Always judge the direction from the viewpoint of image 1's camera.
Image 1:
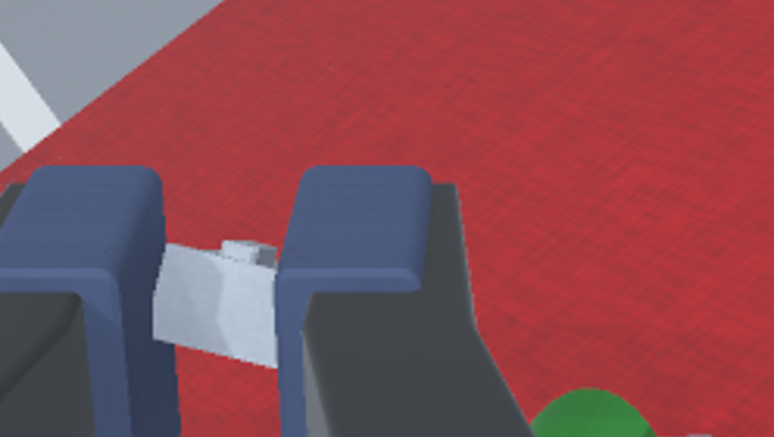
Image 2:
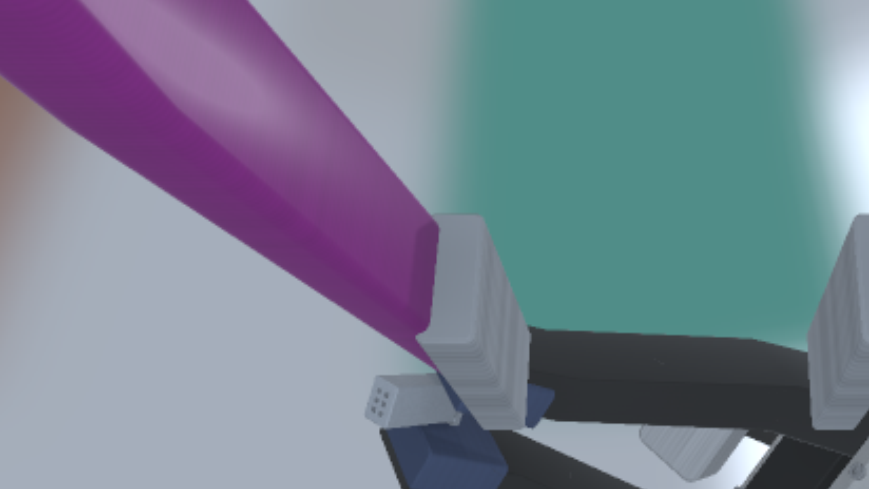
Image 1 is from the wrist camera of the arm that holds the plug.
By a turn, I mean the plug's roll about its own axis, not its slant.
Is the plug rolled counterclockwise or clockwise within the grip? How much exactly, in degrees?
14 deg clockwise

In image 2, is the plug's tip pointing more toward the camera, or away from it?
Toward

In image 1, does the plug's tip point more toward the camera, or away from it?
Away

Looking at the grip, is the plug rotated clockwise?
Yes
